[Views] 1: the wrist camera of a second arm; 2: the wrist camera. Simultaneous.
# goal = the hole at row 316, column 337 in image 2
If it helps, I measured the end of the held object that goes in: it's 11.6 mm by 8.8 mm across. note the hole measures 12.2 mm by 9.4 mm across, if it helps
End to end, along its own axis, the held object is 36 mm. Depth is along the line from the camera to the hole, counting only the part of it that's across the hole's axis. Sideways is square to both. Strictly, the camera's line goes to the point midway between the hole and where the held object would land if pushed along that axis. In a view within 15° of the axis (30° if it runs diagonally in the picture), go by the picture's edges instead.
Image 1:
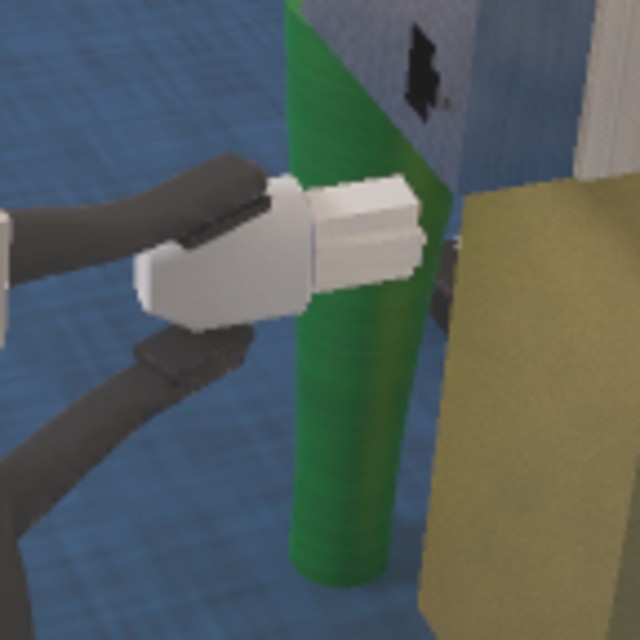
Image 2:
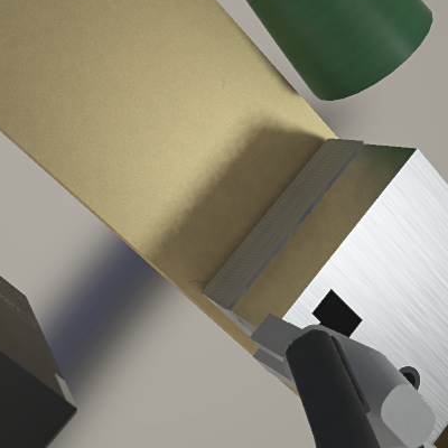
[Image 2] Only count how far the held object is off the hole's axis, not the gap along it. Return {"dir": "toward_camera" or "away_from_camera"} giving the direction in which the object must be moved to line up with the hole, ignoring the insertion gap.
{"dir": "away_from_camera"}
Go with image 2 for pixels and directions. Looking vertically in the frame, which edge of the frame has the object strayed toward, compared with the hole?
The bottom edge
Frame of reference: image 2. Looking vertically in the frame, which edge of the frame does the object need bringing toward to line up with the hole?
The top edge
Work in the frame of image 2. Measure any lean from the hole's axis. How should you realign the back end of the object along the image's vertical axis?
Tilt it down
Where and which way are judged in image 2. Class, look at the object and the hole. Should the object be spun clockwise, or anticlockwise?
anticlockwise
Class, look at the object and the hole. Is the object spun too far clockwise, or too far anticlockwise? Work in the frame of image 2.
clockwise
